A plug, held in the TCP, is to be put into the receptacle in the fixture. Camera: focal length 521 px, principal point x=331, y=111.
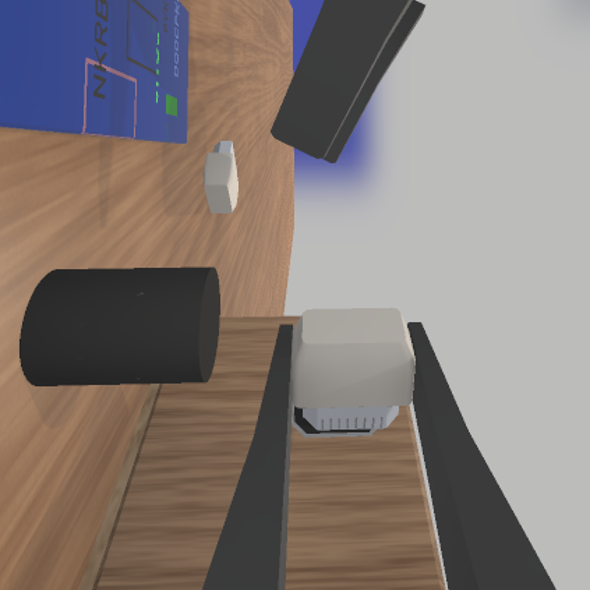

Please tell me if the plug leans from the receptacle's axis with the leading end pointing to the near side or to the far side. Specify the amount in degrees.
0 degrees
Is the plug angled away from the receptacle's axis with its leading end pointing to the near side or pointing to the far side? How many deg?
0 degrees
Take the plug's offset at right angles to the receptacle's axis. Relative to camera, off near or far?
Near
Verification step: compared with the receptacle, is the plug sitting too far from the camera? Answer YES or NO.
NO
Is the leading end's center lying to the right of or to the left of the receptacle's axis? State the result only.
Right
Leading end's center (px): x=350, y=412
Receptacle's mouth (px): x=337, y=416
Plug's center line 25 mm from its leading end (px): x=352, y=334
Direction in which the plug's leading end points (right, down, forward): [-0.01, 0.94, 0.35]
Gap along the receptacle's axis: 13 mm
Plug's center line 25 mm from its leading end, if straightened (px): x=352, y=334
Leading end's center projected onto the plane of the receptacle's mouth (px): x=349, y=450
